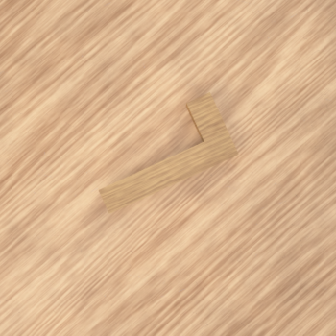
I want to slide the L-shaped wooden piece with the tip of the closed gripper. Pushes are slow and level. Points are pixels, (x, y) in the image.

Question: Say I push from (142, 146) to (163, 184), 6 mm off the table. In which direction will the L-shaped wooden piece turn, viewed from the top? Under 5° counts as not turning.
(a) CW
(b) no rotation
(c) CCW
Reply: c

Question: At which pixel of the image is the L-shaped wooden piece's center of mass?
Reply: (177, 159)
